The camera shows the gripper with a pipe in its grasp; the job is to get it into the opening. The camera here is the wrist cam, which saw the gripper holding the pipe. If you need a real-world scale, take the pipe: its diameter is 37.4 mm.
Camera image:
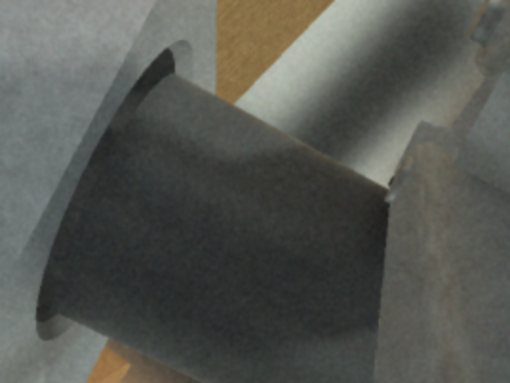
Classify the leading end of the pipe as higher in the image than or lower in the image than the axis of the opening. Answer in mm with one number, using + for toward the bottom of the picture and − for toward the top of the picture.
0

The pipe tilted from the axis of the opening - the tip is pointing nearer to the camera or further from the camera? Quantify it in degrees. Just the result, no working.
Nearer, 1°
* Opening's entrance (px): x=120, y=196
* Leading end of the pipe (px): x=122, y=198
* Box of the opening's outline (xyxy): [44, 55, 187, 327]
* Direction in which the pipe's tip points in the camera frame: [-0.89, -0.44, -0.15]
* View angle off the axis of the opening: 78°

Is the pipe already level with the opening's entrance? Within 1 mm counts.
Yes
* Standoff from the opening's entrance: 0 mm
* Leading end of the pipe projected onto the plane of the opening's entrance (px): x=120, y=197
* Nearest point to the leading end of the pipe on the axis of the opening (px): x=122, y=197
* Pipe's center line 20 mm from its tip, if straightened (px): x=249, y=263
